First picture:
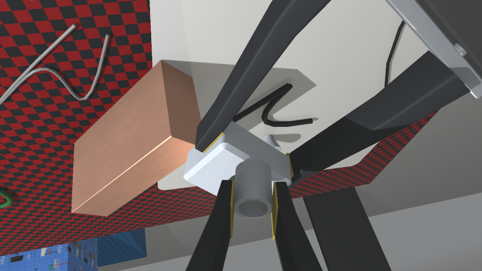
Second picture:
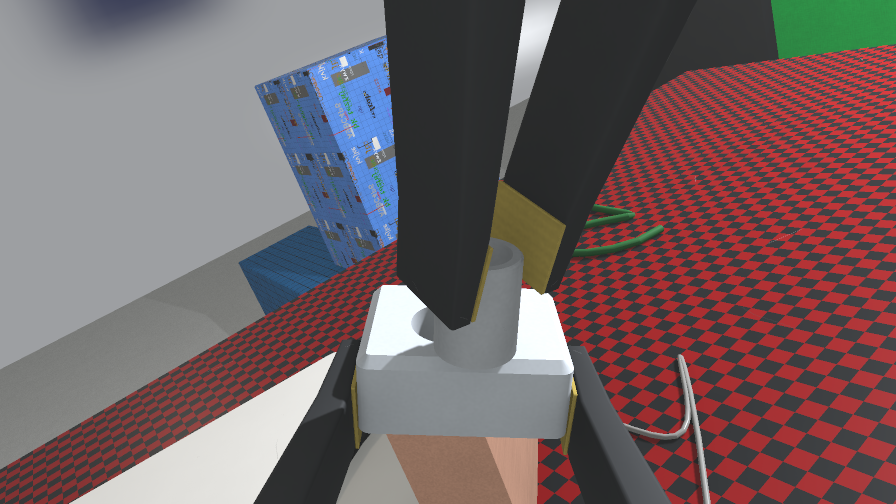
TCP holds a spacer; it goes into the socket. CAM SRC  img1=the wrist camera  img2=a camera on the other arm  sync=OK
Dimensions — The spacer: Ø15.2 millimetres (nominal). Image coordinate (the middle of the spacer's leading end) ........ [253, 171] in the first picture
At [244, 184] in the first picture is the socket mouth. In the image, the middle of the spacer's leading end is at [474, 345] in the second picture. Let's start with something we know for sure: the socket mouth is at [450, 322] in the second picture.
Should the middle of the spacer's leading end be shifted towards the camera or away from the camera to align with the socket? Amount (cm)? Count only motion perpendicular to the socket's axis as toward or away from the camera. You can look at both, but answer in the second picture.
1.10 cm away

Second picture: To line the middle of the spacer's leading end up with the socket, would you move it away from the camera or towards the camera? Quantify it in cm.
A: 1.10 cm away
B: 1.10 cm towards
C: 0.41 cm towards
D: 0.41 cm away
A

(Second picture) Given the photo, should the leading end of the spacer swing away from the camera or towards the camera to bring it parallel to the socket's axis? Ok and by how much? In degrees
0°

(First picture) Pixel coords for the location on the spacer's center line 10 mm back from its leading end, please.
[253, 190]

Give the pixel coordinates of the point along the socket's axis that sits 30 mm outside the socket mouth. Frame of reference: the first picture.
[242, 245]

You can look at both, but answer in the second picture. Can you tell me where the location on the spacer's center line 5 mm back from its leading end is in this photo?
[476, 322]

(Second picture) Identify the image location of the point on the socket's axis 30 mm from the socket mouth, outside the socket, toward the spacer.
[454, 180]

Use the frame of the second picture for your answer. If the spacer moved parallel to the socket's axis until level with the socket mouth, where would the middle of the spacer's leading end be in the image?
[474, 354]

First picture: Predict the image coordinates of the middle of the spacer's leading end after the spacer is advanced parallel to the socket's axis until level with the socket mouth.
[253, 167]

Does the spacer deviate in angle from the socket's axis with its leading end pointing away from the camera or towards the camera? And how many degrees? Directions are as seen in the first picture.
0°

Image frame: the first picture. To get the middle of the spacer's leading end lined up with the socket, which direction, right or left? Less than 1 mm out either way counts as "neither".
left

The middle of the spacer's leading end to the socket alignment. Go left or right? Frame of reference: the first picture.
left
